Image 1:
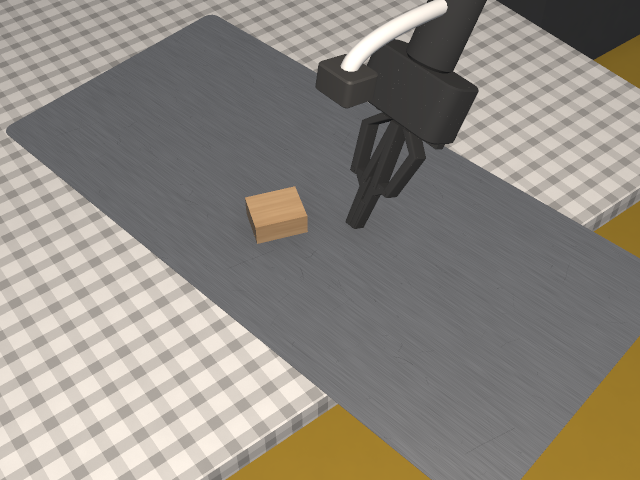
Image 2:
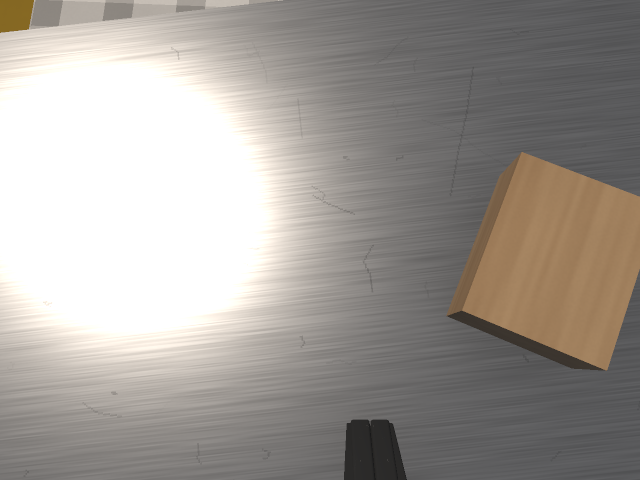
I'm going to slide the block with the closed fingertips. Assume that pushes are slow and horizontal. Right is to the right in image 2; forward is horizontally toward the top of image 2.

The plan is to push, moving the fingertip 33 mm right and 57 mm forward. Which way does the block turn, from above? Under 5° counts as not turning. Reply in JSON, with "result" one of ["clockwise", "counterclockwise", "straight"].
{"result": "clockwise"}
